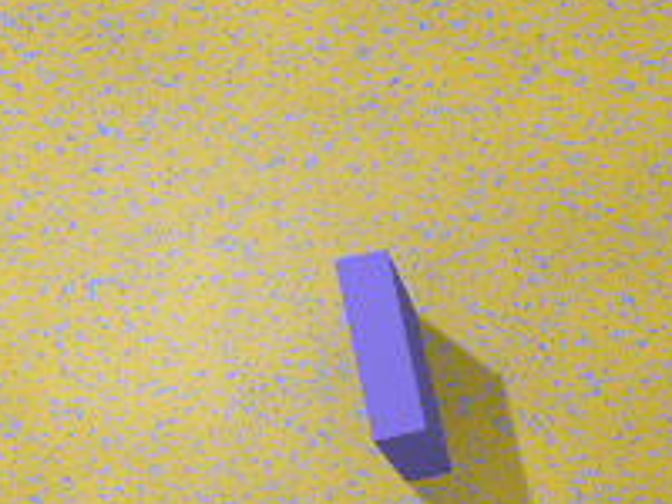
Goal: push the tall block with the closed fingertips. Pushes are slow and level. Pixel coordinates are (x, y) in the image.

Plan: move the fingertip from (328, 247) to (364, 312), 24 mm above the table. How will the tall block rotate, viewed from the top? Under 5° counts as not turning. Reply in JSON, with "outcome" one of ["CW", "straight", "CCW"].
{"outcome": "straight"}

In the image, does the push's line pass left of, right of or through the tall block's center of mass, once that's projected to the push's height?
Through it

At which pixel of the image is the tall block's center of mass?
(396, 372)

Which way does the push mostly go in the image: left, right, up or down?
down
